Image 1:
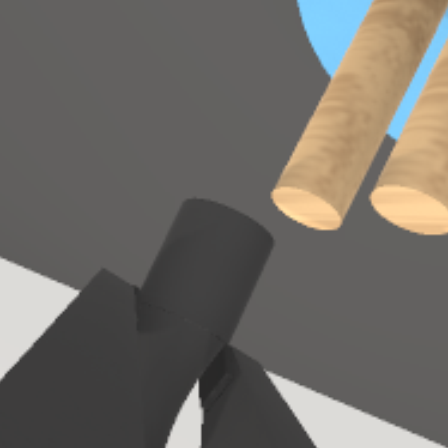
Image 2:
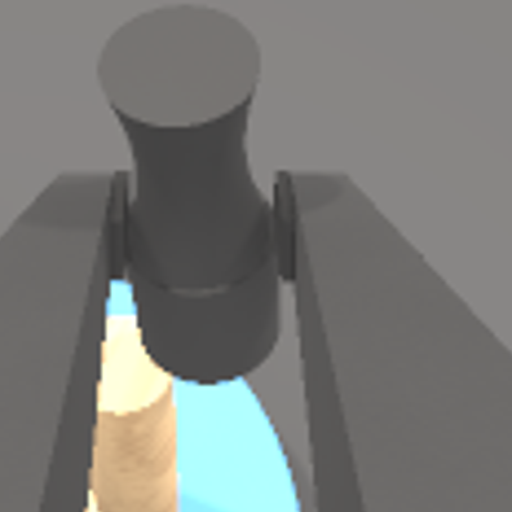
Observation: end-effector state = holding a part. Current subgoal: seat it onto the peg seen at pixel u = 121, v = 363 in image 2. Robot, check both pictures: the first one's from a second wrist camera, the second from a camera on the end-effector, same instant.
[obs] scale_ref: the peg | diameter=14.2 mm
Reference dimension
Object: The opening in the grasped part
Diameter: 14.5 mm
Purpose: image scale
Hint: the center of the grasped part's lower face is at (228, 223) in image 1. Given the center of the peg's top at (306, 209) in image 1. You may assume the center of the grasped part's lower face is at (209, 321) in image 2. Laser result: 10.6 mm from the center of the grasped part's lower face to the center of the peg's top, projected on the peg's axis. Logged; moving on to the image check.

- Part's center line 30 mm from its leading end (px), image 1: (158, 371)
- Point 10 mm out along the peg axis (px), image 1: (283, 253)
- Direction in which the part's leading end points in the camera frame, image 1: [0.42, -0.89, 0.17]
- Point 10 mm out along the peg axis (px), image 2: (118, 328)
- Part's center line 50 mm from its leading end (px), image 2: (179, 69)
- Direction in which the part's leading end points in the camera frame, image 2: [0.07, 0.69, 0.72]
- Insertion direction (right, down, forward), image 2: [0.00, 0.65, 0.76]
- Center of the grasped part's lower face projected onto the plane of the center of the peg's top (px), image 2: (209, 359)
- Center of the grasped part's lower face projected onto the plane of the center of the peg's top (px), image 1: (253, 175)
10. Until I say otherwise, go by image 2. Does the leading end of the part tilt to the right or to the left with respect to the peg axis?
Right
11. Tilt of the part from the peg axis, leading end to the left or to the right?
Right
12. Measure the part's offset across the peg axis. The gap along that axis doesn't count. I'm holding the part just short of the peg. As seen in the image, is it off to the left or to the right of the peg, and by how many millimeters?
To the right, 11.9 mm
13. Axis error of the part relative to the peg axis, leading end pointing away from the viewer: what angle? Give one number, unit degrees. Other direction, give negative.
-4
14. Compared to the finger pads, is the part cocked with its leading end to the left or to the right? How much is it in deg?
Right, 4°
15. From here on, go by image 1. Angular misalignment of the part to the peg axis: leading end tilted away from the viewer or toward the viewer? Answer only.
Toward
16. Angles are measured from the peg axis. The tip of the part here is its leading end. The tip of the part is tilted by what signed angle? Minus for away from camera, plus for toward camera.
+4°
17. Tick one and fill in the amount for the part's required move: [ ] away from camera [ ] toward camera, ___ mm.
Away from camera, 2.7 mm
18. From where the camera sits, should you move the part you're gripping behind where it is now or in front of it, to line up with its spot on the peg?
Behind
